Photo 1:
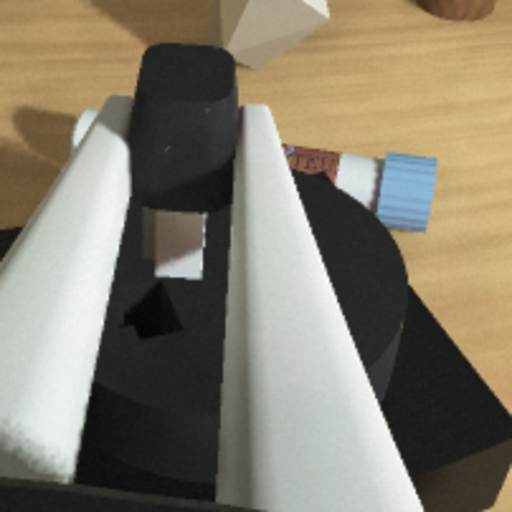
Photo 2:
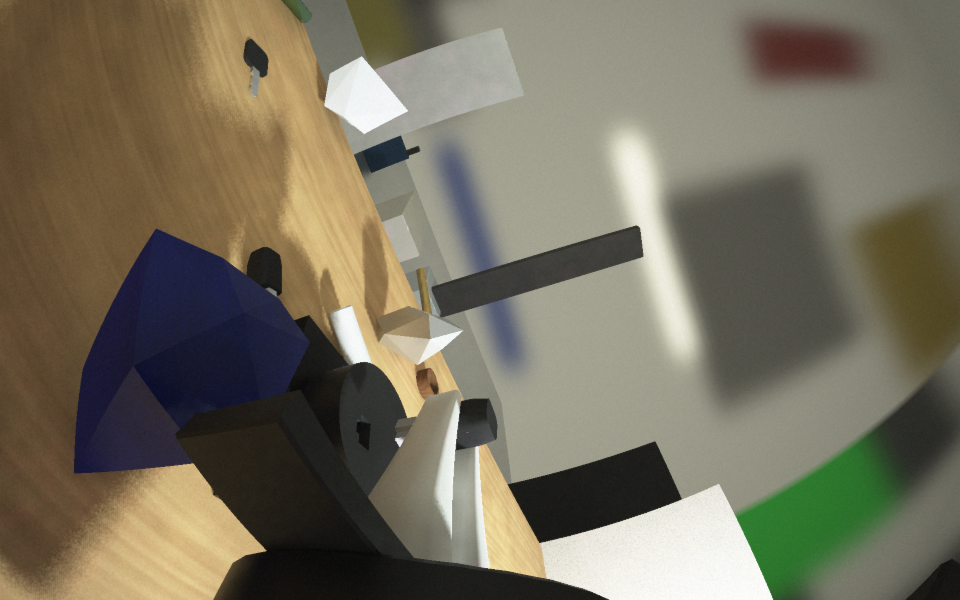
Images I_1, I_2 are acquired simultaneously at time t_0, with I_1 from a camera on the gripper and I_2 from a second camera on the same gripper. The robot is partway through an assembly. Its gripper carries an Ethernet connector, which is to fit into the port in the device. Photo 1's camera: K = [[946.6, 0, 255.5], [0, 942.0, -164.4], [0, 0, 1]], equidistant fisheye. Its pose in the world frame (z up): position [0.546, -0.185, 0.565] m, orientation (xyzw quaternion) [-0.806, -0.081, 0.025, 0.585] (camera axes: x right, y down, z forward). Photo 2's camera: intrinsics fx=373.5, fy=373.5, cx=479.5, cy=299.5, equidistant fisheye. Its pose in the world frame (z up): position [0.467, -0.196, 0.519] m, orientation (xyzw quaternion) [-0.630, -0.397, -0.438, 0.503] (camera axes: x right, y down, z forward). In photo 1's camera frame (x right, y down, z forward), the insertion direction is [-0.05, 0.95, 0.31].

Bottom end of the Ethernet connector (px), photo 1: (181, 250)
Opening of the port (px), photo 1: (150, 308)
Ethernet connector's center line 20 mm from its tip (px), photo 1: (184, 153)
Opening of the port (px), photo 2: (364, 432)
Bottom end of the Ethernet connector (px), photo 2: (401, 435)
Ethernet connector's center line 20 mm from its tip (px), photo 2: (453, 426)
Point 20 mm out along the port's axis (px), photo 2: (413, 422)
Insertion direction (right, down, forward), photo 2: [-0.95, 0.29, 0.11]
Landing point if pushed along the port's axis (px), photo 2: (370, 441)
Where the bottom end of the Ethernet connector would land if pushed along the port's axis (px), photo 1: (180, 308)
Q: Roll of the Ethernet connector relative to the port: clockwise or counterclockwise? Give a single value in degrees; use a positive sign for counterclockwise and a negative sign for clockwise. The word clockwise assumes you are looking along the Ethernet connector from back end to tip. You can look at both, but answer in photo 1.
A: -23
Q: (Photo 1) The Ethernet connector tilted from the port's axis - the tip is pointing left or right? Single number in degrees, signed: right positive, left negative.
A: 0
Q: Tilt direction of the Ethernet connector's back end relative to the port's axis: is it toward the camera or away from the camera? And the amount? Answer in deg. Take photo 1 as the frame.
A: 3 degrees toward
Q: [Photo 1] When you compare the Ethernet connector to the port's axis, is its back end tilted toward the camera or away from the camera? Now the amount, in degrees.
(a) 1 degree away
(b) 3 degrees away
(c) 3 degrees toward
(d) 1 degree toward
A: c
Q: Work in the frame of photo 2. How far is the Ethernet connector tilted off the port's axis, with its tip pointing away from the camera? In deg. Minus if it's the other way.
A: 2
